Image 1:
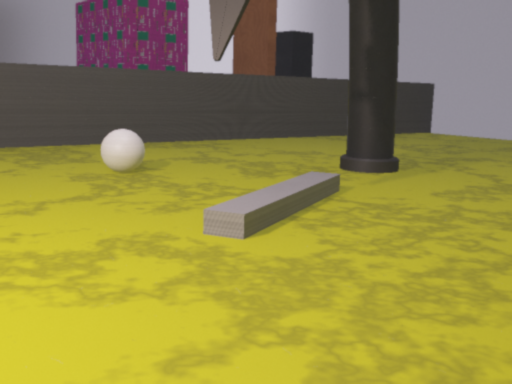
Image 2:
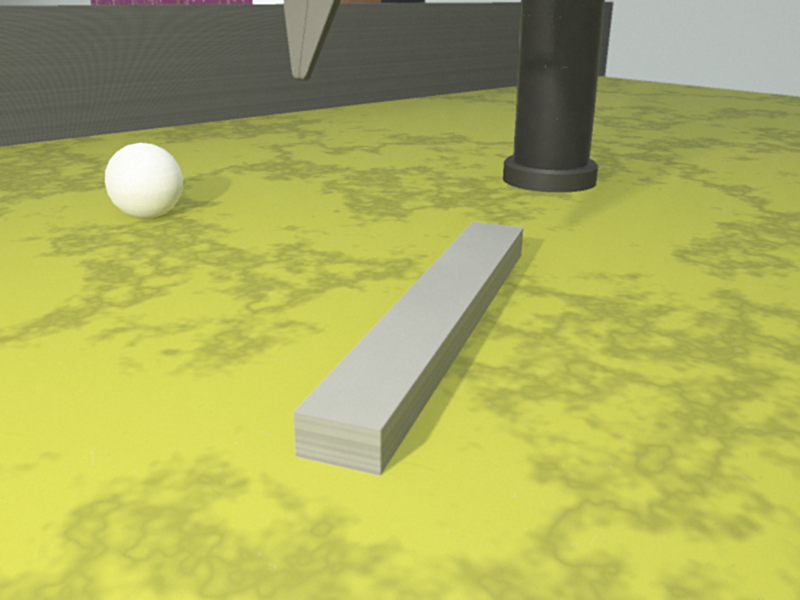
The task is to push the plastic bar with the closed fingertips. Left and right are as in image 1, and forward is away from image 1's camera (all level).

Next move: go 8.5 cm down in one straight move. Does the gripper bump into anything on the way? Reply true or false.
false
